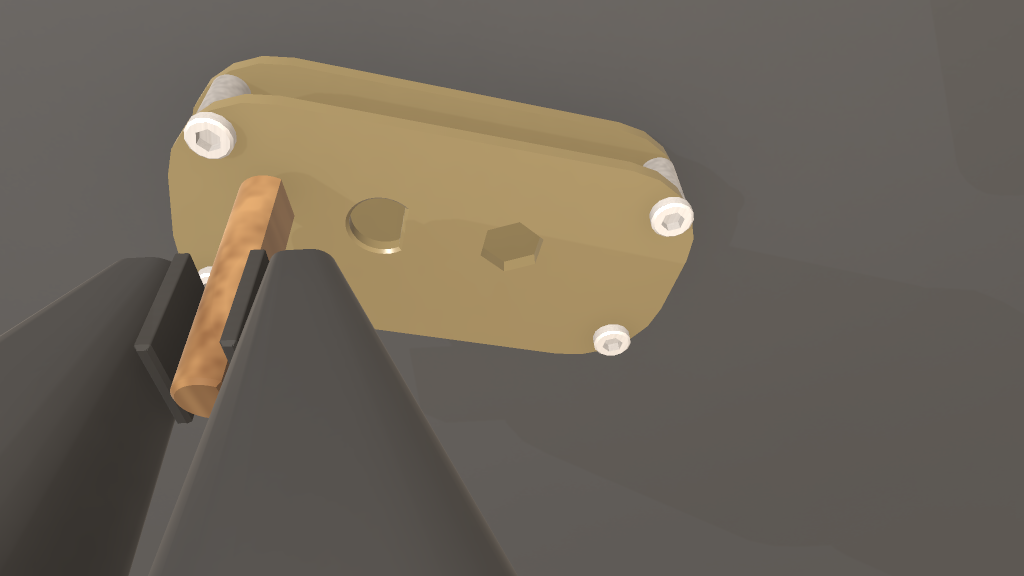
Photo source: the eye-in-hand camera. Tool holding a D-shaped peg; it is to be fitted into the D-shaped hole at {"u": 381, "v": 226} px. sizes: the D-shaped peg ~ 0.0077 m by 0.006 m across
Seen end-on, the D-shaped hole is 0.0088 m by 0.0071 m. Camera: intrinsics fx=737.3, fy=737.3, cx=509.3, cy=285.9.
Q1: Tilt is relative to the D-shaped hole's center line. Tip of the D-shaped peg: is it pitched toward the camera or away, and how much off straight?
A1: Toward, 8°
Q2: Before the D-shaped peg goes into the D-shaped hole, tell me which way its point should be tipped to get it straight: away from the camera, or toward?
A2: Away
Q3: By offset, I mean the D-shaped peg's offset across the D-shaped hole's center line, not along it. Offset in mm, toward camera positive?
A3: 2.5 mm
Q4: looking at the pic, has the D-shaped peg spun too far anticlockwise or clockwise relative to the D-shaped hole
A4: anticlockwise
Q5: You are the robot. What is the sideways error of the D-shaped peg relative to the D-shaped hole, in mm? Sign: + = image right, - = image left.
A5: -14.4 mm
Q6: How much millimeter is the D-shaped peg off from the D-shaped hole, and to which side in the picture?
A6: 14.4 mm to the left
